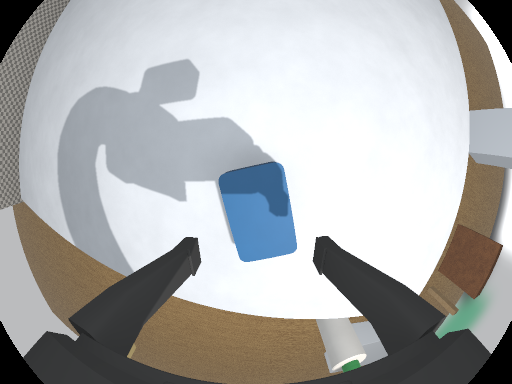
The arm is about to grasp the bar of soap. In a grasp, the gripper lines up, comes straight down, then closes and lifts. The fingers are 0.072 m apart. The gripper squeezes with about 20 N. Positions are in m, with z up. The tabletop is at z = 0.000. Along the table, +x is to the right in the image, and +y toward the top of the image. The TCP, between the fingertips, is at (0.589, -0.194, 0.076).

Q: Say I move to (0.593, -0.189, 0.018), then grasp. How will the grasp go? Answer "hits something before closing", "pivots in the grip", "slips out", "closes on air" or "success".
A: success
